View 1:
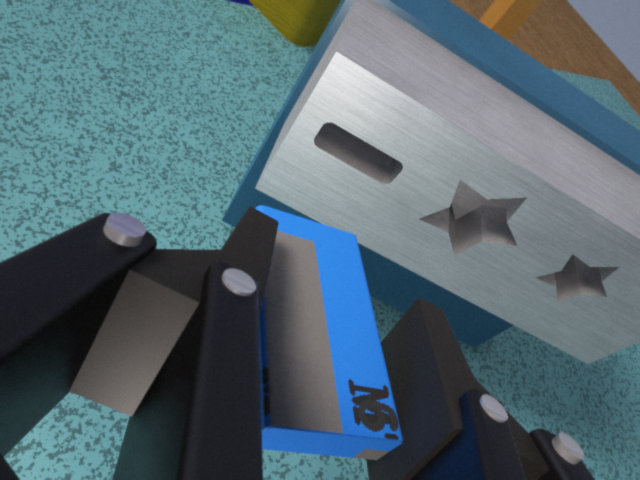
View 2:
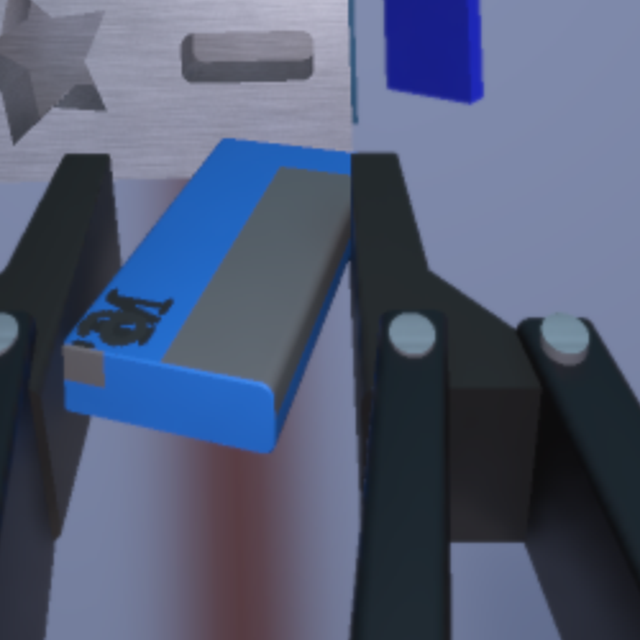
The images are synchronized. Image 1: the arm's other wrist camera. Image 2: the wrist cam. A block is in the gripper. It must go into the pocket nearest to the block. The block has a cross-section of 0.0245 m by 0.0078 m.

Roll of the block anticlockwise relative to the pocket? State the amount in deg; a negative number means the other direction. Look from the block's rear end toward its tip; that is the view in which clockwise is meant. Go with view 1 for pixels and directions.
-1

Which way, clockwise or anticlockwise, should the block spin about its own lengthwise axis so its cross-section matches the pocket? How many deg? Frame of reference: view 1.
1° anticlockwise

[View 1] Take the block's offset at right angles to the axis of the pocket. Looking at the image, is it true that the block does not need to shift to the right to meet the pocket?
No

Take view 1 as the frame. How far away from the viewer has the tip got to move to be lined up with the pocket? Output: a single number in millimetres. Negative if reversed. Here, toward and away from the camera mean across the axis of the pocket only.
9.3

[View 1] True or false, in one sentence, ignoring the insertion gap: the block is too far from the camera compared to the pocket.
False, it is not too far from the camera.

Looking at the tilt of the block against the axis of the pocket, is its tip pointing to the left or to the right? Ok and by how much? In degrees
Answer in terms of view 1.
18° left

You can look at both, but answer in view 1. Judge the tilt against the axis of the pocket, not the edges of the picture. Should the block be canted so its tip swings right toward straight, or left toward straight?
Right

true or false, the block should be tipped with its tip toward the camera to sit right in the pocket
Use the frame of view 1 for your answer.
true

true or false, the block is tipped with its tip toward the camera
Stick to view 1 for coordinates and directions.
false
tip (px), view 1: [302, 231]
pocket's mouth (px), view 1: [358, 154]
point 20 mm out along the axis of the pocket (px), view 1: [346, 199]
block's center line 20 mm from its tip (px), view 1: [311, 305]
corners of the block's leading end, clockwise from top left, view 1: [257, 202], [358, 234], [341, 256], [242, 227]
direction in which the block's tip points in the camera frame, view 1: [-0.12, -0.72, 0.69]
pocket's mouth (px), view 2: [247, 57]
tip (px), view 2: [295, 169]
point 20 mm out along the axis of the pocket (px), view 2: [238, 84]
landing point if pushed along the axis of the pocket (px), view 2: [300, 88]
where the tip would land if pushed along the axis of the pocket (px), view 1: [338, 120]

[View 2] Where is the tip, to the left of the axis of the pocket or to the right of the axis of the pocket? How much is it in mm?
10.7 mm right

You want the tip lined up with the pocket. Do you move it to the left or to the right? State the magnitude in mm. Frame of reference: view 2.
10.7 mm left

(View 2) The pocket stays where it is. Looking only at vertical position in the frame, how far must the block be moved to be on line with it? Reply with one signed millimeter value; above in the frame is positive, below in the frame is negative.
+6.2 mm

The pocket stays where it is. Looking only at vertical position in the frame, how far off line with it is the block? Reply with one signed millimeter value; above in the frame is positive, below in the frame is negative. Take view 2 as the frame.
-6.2 mm
